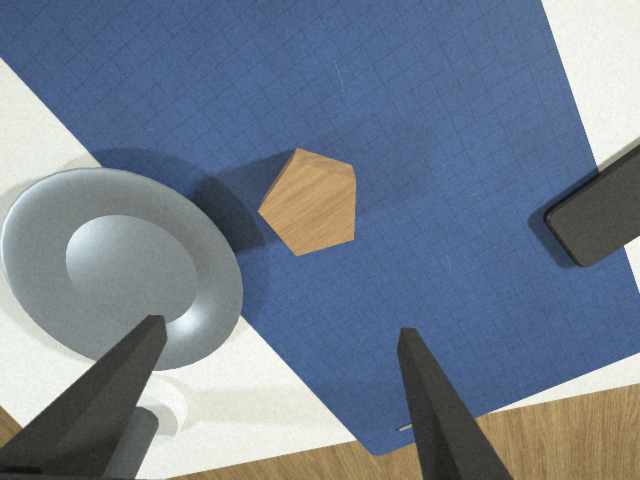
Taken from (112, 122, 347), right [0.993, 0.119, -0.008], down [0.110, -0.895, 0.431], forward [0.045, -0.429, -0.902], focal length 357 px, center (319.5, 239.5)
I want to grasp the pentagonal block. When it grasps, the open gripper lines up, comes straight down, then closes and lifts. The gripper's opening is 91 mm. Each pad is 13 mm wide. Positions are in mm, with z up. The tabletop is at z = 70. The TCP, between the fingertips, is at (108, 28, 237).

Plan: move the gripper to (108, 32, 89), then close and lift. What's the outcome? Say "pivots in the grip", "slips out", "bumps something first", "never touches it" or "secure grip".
secure grip

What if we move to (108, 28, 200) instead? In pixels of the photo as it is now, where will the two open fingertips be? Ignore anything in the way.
(196, 276) and (384, 286)

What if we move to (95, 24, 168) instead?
(191, 250) and (352, 258)

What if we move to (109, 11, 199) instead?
(201, 305) and (380, 314)

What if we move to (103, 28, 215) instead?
(175, 294) and (379, 304)

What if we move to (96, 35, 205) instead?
(166, 267) and (364, 277)

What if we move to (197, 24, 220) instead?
(382, 330) and (582, 340)

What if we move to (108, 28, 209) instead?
(190, 287) and (387, 297)

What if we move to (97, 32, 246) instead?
(124, 332) and (376, 344)
